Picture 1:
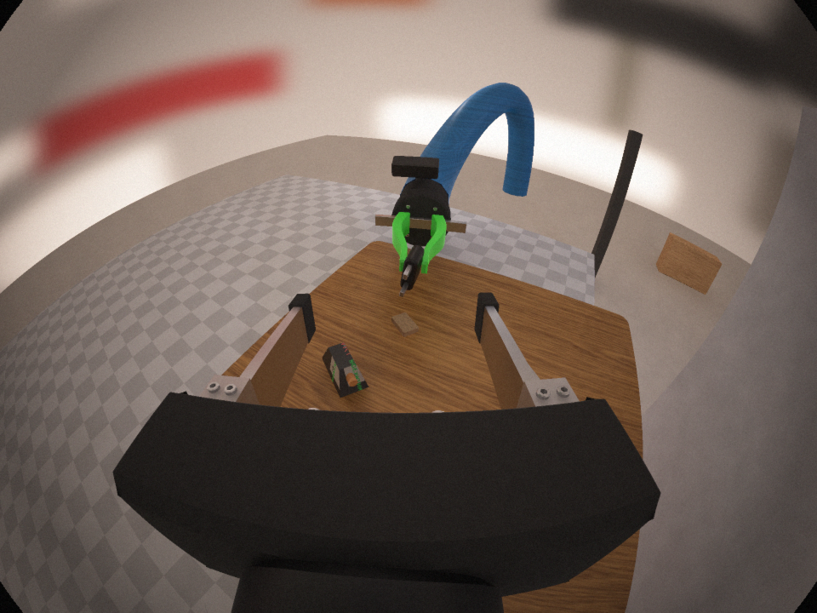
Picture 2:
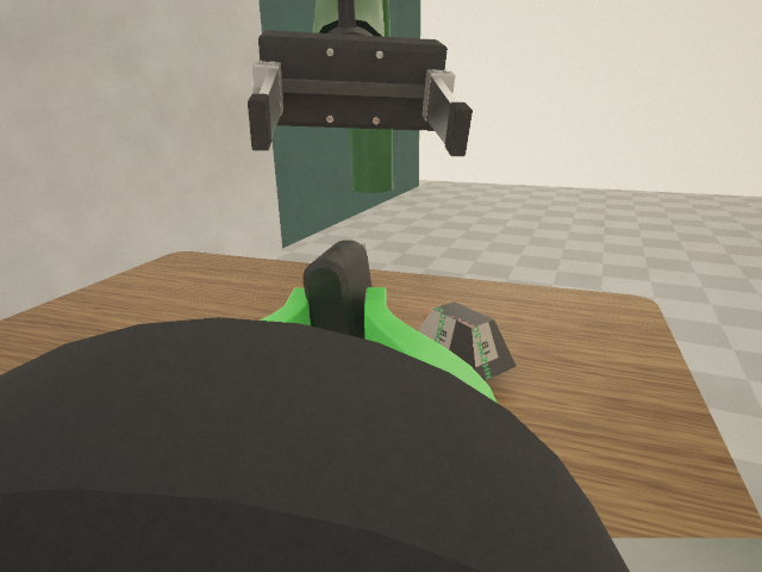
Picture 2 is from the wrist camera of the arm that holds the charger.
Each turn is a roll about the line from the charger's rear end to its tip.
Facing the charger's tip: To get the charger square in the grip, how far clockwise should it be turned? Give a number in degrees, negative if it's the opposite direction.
-7.3
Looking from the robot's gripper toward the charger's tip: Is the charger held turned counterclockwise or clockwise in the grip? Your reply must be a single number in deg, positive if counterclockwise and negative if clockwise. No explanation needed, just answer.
7.3
